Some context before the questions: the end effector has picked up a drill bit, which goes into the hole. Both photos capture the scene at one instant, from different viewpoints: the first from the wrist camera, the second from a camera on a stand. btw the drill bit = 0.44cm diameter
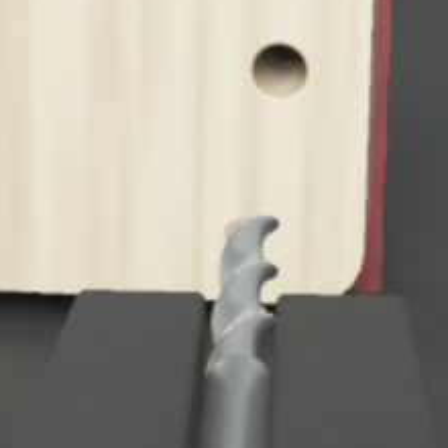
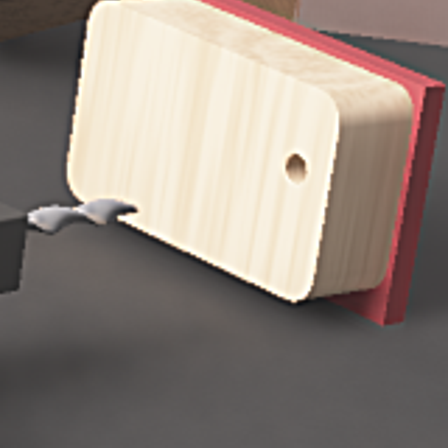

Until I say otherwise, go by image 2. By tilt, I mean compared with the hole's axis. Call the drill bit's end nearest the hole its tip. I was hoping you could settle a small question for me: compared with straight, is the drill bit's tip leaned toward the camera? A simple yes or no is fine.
No
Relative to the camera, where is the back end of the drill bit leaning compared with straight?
Toward the camera
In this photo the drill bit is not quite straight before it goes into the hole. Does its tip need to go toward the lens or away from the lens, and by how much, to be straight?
Toward the lens, 3°
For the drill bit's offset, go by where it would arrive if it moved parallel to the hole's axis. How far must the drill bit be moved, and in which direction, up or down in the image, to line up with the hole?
3 mm up
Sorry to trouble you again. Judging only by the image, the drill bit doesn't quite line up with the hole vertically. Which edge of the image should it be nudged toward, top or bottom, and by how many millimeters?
Top, 3 mm
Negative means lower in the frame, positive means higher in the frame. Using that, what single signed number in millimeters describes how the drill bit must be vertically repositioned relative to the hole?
+3 mm
